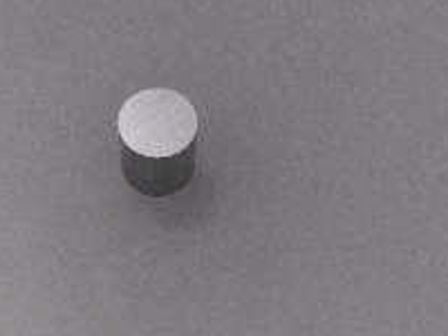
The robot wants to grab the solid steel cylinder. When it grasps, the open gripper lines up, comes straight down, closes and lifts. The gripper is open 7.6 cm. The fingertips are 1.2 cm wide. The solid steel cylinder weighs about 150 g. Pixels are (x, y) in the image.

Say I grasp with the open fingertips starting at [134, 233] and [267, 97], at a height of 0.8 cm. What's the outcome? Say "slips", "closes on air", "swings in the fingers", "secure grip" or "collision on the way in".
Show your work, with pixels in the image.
Way in: clear.
The fingers overlap it by 2.3 cm from their tips.
They meet a corner or a slope.
That's too steep for friction to hold.
Answer: slips
